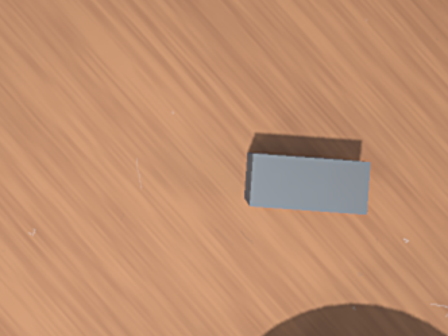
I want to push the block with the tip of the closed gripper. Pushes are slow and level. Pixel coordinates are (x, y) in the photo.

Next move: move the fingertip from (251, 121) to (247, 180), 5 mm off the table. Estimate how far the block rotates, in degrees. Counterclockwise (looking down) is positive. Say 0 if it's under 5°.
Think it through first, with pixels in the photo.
In the photo, it goes mostly down.
The center of mass is at (302, 181). Projected to the push's height, it's at (298, 179).
The push's line passes left of the center of mass.
Pushing down, left of the center of mass, turns it counterclockwise.
Answer: 33
